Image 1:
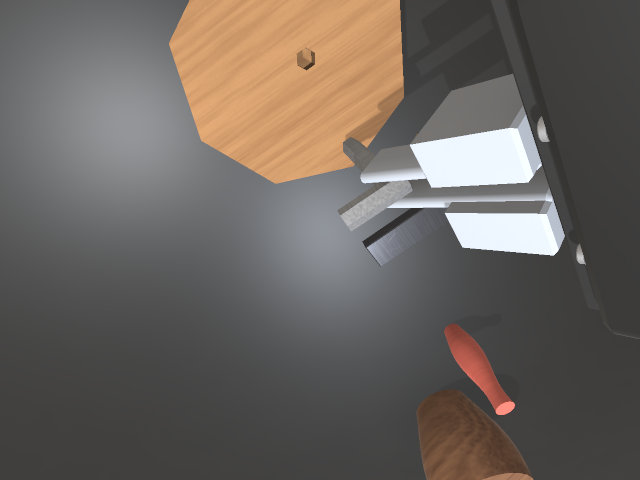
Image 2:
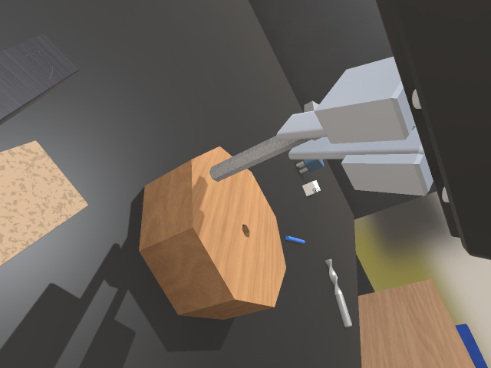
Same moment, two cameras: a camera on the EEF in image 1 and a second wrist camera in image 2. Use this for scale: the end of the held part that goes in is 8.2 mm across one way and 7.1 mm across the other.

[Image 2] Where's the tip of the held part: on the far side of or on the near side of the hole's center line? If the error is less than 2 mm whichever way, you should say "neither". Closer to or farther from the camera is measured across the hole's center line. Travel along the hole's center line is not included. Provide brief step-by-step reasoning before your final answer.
Tip at [213, 174], hole at [246, 230]
Gap along the axis ≈ 6.2 mm
Pushed straight in, it lands at [204, 179]
Its miss has a component of 17.4 px to the near side
Scale that way ≈ 0.89 px/mm
Offset = 17.4 / 0.89 = 19.6 mm
Answer: Near side
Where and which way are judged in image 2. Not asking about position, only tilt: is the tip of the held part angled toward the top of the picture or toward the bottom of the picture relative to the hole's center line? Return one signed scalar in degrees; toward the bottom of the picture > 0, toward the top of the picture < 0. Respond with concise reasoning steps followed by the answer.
Tip at [213, 174]
30 mm back along its center line: [264, 150]
If it were straight, that would be at [264, 148]
The difference has a component of 2.2 px toward the bottom of the picture
At about 2.13 px/mm, that's 2.2 / 2.13 = 1.0 mm
Its tail end leans asin(1.0 / 30) = 2° that way, so its tip points toward the top of the picture
Answer: -2
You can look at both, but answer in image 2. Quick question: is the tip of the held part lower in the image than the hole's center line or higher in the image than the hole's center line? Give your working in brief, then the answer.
Tip at [213, 174], hole at [246, 230]
Gap along the axis ≈ 6.2 mm
Pushed straight in, it lands at [204, 179]
Its miss has a component of 63.5 px toward the top of the picture
Scale that way ≈ 1.84 px/mm
Offset = 63.5 / 1.84 = 34.5 mm
Answer: Higher
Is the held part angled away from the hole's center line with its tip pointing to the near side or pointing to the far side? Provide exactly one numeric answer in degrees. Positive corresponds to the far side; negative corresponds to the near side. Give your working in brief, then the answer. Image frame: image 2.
If it were straight, the held part would be seen about 61° from end-on
It's seen about 61° from end-on
Its tail end leans 61 - 61 = 0°
Answer: 0
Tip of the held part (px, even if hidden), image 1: [350, 145]
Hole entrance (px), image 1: [306, 59]
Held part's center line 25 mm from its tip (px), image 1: [366, 161]
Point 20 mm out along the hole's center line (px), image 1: [313, 63]
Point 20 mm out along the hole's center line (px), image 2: [276, 218]
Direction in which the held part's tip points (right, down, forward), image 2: [-0.83, 0.36, 0.41]
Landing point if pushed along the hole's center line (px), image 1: [347, 142]
